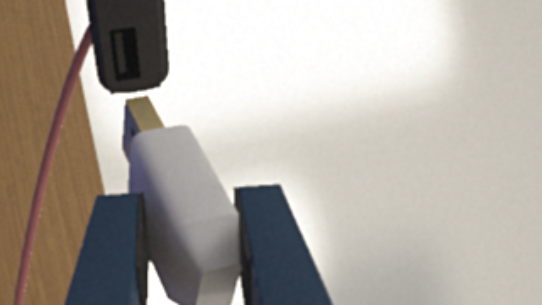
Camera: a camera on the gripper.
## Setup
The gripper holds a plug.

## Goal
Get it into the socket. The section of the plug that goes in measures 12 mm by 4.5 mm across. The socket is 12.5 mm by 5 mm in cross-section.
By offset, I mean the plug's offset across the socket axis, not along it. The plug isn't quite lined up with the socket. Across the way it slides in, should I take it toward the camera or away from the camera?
toward

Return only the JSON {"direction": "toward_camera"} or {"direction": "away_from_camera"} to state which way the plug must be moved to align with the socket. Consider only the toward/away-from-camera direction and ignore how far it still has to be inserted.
{"direction": "toward_camera"}

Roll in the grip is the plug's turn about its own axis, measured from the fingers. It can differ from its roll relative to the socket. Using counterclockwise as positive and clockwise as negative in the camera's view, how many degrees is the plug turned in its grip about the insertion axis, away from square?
-9°

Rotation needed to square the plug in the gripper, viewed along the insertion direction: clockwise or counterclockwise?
Counterclockwise

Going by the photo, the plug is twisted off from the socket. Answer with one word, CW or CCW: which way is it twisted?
CW

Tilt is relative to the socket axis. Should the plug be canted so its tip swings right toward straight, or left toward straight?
Right

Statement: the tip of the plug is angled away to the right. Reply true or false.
false

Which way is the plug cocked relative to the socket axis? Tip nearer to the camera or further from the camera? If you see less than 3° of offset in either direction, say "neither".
neither
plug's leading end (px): (134,121)
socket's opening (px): (125,54)
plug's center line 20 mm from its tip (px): (173,201)
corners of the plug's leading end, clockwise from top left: (124,97), (148,93), (144,144), (121,148)
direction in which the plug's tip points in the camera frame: [-0.37, -0.71, 0.60]
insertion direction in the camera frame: [-0.17, -0.74, 0.65]
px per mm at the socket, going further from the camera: 4.1
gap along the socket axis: 15.8 mm
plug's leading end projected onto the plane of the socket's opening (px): (126,67)
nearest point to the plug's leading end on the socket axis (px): (133,109)
